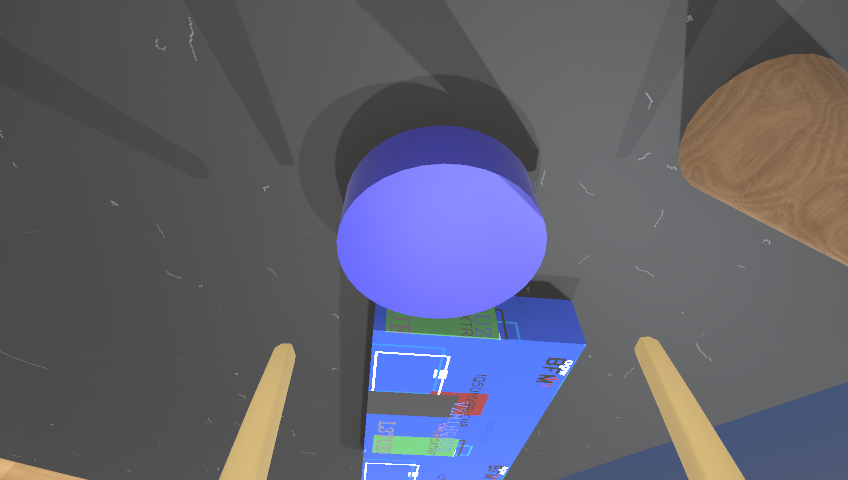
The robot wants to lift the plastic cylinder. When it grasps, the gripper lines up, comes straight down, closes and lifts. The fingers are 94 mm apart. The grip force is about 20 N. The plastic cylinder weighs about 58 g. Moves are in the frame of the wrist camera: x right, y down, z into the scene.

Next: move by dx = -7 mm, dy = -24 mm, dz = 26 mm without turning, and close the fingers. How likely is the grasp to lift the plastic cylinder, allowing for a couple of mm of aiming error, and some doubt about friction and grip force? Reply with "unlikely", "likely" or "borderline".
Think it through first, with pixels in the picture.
Open fingertips: (295, 257) and (578, 252)
Their height above the table: 12 mm
Way in: clear.
The fingers overlap it by 9 mm from their tips.
Width at the pads: 60 mm
Once gripped, the pads press on it about 15° from head-on.
Weight: about 58 g
Center of mass: (440, 230), 9 mm horizontally from the middle of where it's gripped
The pads can hold that.
Answer: likely

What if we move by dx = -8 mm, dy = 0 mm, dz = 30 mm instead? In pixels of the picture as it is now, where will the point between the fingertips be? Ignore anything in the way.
(433, 325)

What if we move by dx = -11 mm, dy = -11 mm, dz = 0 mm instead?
(425, 305)
